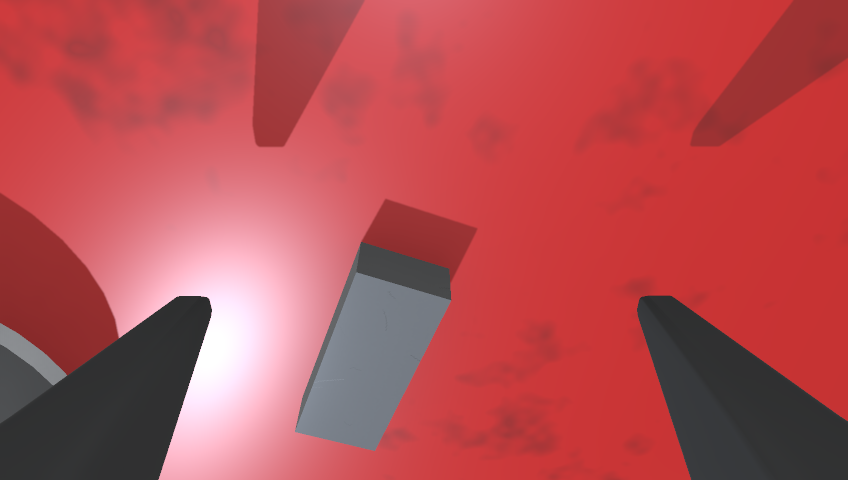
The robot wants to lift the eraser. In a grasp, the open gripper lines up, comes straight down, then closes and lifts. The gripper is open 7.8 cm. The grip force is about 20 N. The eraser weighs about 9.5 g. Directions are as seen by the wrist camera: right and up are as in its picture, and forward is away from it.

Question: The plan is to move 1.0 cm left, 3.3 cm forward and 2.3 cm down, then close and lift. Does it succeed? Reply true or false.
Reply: true

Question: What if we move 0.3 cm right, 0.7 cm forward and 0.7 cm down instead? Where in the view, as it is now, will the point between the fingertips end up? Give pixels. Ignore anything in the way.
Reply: (438, 338)

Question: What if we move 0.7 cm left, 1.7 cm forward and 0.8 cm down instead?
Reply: (391, 332)

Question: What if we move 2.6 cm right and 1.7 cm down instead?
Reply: (564, 399)
